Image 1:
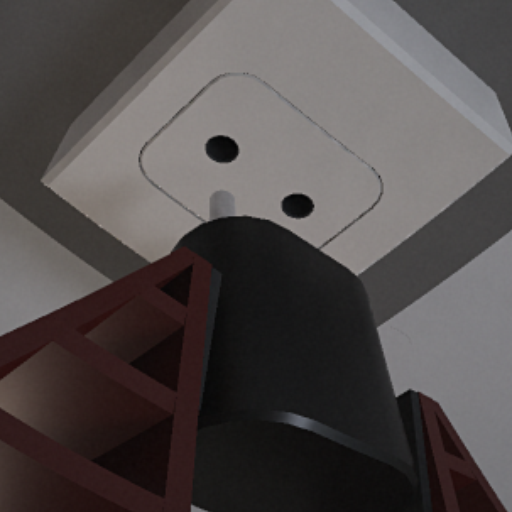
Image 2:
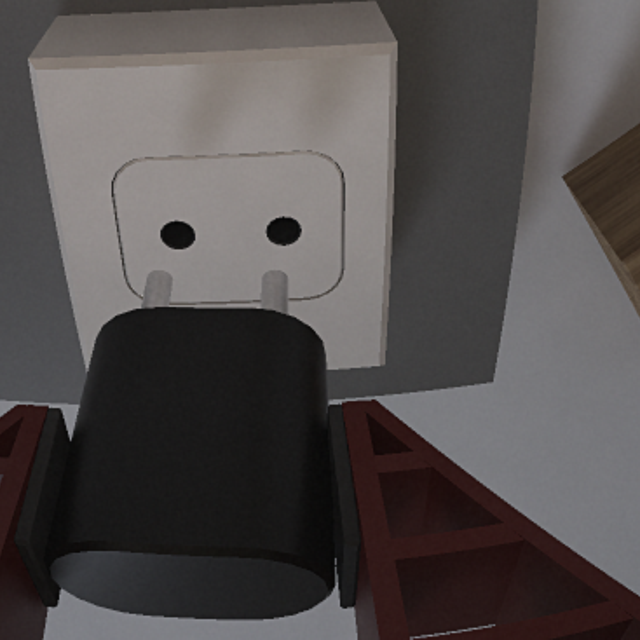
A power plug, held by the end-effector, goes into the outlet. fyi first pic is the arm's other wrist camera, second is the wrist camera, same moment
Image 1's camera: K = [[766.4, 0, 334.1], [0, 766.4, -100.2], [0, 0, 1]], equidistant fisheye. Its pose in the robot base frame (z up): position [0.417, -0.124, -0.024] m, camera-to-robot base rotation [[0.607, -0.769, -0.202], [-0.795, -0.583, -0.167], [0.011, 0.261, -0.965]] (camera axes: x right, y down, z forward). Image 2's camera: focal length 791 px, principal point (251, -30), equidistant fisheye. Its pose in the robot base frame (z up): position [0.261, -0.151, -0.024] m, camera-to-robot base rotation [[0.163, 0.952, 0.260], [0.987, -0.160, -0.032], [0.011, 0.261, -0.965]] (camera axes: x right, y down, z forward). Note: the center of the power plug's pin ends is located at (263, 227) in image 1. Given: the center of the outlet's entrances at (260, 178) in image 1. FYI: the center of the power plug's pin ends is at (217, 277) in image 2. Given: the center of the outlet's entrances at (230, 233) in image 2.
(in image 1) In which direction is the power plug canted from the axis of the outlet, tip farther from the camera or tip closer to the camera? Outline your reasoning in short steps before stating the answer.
Tip at (263, 227)
50 mm back along its center line: (287, 452)
If it were straight, that would be at (239, 464)
The difference has a component of 13.9 px closer to the camera
At about 4.03 px/mm, that's 13.9 / 4.03 = 3.4 mm
Its rear end leans asin(3.4 / 50) = 4° that way, so its tip points farther from the camera
So: Farther
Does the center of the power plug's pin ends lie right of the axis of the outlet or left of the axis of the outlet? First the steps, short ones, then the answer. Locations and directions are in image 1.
Tip at (263, 227), outlet at (260, 178)
Gap along the axis ≈ 13.0 mm
Pushed straight in, it lands at (268, 184)
Its miss has a component of 8.8 px right
Scale that way ≈ 5.3 px/mm
Offset = 8.8 / 5.3 = 1.7 mm
So: Right
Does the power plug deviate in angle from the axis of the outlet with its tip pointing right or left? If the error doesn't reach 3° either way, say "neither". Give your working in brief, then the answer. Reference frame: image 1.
Tip at (263, 227)
50 mm back along its center line: (287, 452)
If it were straight, that would be at (239, 464)
The difference has a component of 45.4 px right
At about 8.11 px/mm, that's 45.4 / 8.11 = 5.6 mm
Its rear end leans asin(5.6 / 50) = 6° that way, so its tip points left
So: Left
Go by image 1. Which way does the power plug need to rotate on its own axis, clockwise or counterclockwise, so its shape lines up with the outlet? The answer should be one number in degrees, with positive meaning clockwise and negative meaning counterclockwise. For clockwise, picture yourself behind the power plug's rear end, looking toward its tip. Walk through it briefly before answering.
Across its tip, its midline runs from (256, 234) to (271, 220)
Matched to the outlet, that would run from (256, 234) to (271, 220)
So it's rolled about 0°
So: 0
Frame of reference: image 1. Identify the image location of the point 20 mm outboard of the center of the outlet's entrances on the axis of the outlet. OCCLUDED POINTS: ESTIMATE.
(251, 246)
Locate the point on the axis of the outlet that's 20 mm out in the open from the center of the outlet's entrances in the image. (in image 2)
(229, 303)
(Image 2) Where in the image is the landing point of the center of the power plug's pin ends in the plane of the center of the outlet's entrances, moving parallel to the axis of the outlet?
(219, 234)
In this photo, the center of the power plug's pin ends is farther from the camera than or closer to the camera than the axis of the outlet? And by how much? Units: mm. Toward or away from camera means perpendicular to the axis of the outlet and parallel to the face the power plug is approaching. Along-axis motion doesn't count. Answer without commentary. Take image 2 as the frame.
Farther, 0.2 mm
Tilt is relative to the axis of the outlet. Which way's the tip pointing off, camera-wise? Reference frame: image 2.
Toward the camera.
